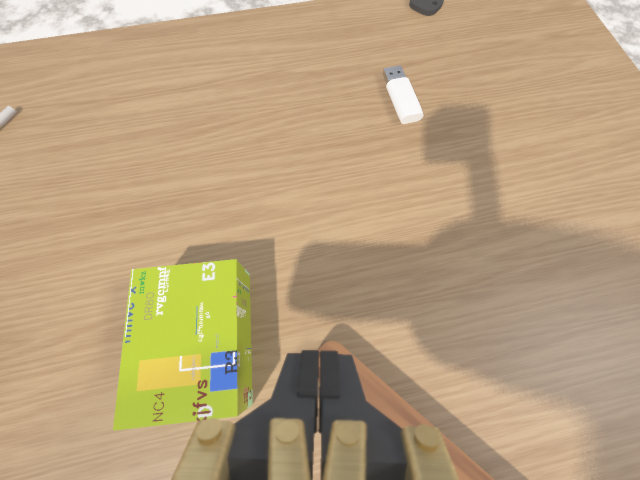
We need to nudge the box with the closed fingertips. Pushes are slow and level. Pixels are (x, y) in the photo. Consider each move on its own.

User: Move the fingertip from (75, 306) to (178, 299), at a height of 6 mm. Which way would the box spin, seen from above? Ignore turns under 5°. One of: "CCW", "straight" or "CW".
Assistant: CW

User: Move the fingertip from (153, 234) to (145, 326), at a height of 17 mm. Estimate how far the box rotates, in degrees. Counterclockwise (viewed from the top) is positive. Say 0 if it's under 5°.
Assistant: 23
